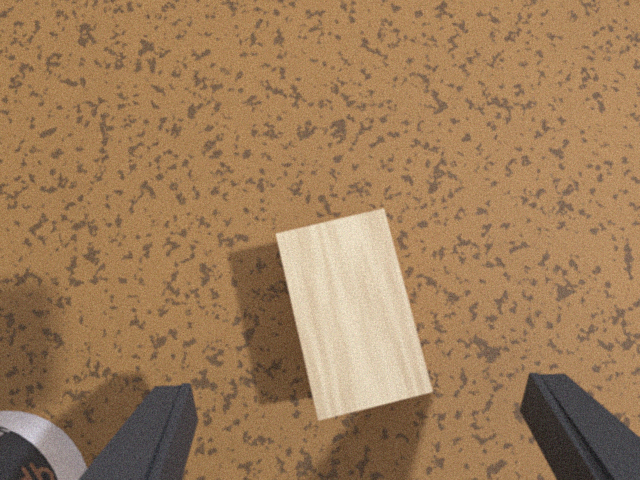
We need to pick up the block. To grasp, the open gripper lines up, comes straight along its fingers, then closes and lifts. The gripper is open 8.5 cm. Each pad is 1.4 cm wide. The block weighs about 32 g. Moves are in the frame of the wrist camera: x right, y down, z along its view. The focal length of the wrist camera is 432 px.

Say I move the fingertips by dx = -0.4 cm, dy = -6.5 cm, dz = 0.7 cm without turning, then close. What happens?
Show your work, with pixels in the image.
Open fingertips: (187, 154) and (496, 146)
Their height above the table: 4.2 cm
Way in: clear.
Between the pads: nothing. They close 1.2 cm to the side of it.
Answer: The fingers miss it, and close on air.
